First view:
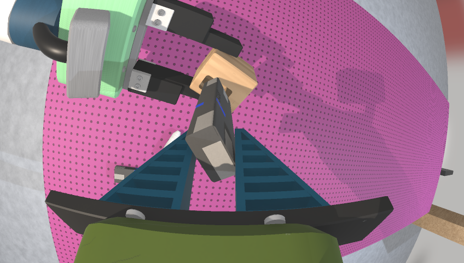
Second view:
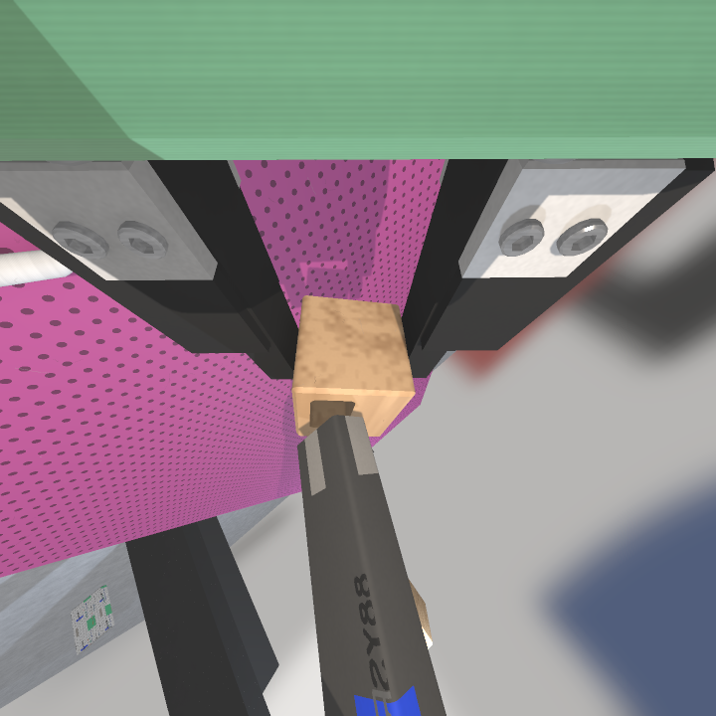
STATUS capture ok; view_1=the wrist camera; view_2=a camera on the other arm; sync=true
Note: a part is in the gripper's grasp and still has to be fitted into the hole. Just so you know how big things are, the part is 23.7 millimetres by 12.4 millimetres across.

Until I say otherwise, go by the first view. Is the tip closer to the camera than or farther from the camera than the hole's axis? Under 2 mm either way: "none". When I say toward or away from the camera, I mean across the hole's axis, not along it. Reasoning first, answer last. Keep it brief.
The first view: tip at [217, 93], hole at [215, 89]
The second view: tip at [329, 432], hole at [330, 415]
Let g be the gap along the axis, d the offset away from the first view's camera, and s the offset to the right in the first view
s ≈ 1.8 mm
In the first view it looks 3.1 mm out along the axis: 0.45 g + 0.89 d - 0.01 s = 3.1
In the second view it looks 5.4 mm out along the axis: 0.94 g + 0.14 d + 0.32 s = 5.4
Solving: g = 5.0 mm, d = 1.0 mm
Answer: none
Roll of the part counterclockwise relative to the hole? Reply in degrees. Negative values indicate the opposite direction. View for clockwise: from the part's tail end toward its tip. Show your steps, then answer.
Across its tip, its midline runs from [210, 96] to [224, 90]
Matched to the hole, that would run from [212, 99] to [222, 87]
So it's rolled about 29° clockwise
Answer: -29
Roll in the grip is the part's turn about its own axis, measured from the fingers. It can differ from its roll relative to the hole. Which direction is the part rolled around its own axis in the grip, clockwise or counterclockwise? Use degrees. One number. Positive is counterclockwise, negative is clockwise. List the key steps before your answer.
Across its tip, its midline runs from [210, 96] to [224, 90]
Square in the fingers, that would run from [209, 93] to [225, 93]
So it's rolled about 24° counterclockwise
Answer: 24
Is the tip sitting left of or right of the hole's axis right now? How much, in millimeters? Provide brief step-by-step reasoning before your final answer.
Tip at [217, 93], hole at [215, 89]
Gap along the axis ≈ 5.0 mm
Pushed straight in, it lands at [217, 90]
Its miss has a component of 2.3 px right
Scale that way ≈ 1.27 px/mm
Offset = 2.3 / 1.27 = 1.8 mm
Answer: 1.8 mm right
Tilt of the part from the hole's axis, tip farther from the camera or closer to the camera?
Farther
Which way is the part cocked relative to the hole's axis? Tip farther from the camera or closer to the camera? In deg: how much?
12 degrees farther
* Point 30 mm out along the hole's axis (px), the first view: [212, 109]
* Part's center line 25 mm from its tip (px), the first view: [216, 103]
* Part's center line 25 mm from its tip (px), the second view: [345, 520]
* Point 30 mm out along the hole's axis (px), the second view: [328, 523]
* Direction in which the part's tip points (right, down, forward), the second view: [-0.24, -0.78, 0.58]
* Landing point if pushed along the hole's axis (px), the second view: [329, 418]
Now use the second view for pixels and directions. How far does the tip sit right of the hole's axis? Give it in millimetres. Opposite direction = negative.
-0.2
